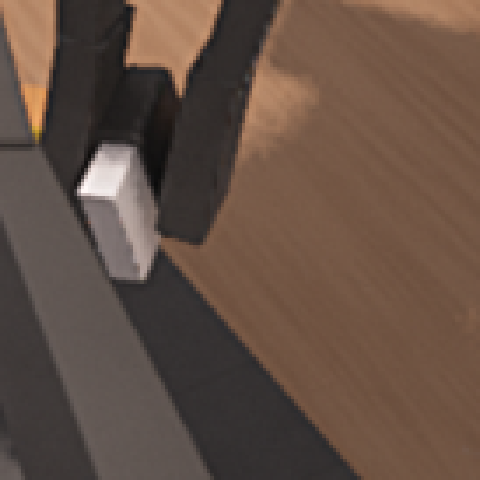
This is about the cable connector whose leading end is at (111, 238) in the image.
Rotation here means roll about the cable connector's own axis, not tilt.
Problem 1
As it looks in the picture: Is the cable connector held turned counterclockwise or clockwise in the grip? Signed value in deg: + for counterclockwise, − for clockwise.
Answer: +18
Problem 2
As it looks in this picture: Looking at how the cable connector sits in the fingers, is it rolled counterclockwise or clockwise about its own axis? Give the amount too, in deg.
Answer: 18° counterclockwise
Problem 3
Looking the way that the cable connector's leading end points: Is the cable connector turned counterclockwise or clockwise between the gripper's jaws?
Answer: clockwise
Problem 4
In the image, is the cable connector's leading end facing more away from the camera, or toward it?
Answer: toward
